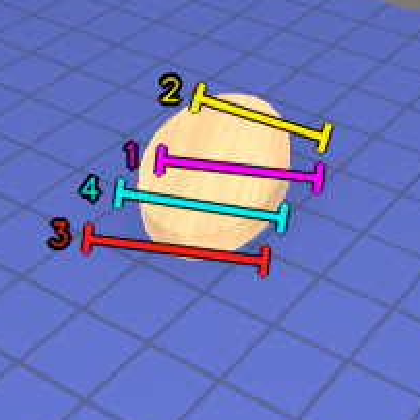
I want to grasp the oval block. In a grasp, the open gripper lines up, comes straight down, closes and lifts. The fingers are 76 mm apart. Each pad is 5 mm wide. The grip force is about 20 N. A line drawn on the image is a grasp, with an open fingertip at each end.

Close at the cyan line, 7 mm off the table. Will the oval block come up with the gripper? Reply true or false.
true
